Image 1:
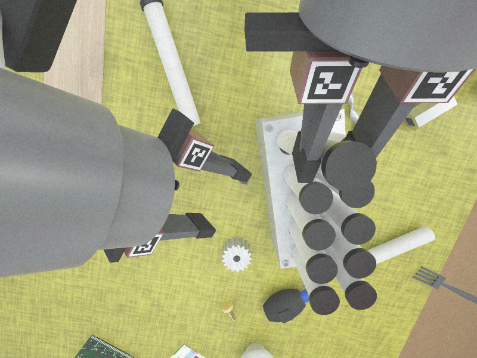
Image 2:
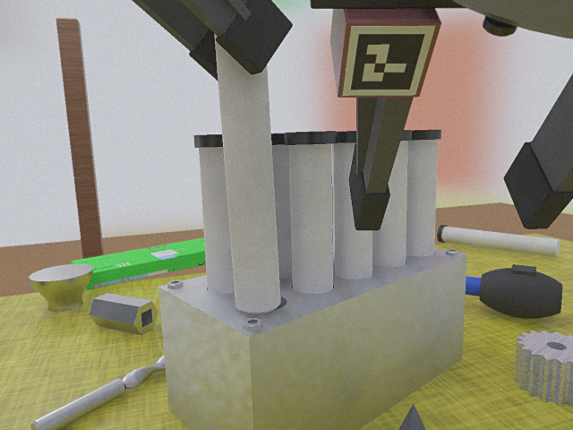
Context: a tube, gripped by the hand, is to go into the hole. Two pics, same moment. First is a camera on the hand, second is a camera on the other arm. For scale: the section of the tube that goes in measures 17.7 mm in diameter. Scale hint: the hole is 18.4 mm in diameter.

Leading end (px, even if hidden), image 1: (287, 140)
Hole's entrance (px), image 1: (289, 144)
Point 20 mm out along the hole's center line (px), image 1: (295, 147)
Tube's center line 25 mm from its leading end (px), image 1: (294, 143)
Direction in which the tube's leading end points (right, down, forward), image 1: [-0.01, -0.22, 0.98]
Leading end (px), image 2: (258, 305)
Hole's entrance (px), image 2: (264, 302)
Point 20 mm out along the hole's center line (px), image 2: (262, 254)
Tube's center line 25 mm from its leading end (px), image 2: (254, 243)
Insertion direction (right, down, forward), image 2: [0.03, 0.98, 0.17]
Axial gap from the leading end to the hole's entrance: 0.4 mm
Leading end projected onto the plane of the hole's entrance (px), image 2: (258, 306)
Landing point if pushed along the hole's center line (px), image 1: (286, 140)

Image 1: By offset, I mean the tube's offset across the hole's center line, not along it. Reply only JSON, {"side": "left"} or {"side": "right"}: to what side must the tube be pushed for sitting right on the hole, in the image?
{"side": "right"}

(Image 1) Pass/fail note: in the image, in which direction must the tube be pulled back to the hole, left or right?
Right

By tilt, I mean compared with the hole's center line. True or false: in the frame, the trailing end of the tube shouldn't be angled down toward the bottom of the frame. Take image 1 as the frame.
False

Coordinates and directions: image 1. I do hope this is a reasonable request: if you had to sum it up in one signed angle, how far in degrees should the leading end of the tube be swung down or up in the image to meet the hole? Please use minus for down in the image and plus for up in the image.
+2°

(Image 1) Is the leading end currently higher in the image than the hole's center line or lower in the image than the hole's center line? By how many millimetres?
3.8 mm higher

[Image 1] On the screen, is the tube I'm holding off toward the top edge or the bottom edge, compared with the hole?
top

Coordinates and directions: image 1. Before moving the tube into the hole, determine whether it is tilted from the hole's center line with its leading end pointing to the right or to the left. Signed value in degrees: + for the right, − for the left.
0

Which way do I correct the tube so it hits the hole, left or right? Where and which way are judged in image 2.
right

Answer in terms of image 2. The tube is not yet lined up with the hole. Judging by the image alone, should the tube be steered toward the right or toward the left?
Toward the right
